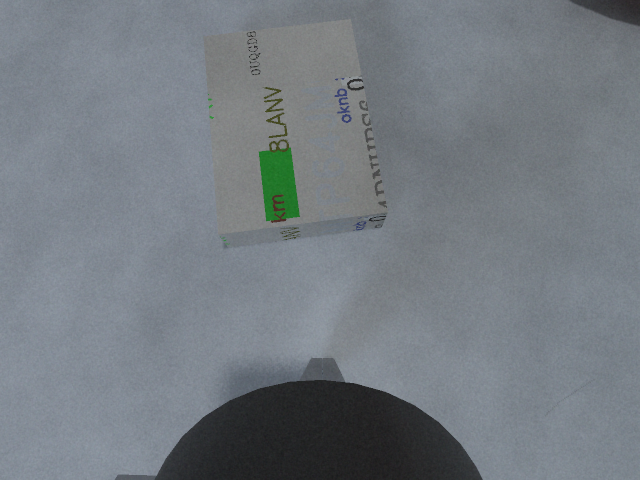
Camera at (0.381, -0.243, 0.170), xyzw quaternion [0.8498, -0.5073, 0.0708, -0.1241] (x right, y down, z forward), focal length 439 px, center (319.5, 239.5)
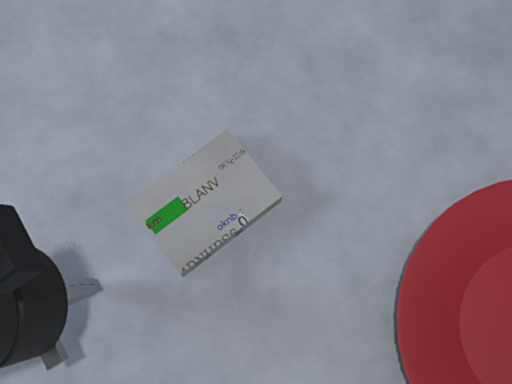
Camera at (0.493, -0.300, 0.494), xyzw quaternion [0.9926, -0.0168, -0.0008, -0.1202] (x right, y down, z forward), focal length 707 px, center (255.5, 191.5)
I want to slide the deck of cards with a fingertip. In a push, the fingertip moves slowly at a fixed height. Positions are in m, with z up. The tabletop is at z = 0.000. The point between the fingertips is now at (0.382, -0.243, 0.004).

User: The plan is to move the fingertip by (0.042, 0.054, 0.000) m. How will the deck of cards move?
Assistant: It slides, and turns clockwise by about 10° (seen from above).
